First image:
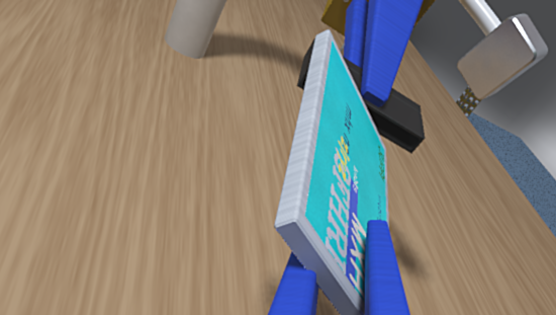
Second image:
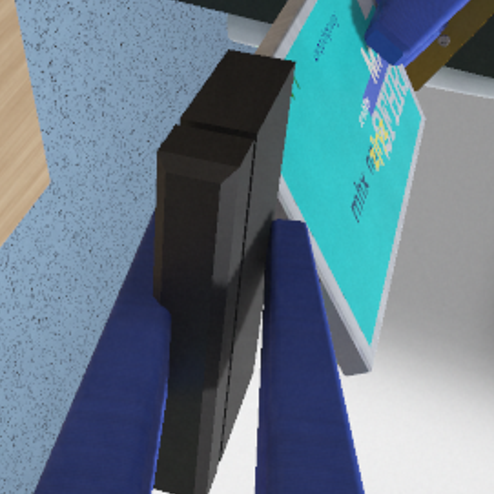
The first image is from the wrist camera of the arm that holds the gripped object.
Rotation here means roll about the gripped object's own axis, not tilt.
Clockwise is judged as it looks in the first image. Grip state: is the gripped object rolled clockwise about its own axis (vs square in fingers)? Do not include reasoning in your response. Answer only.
no
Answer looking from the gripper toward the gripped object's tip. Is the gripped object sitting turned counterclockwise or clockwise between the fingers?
counterclockwise
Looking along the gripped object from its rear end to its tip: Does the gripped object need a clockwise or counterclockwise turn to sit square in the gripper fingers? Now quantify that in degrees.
28° clockwise
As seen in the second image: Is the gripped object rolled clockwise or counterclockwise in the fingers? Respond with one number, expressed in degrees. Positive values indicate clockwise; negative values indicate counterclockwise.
28
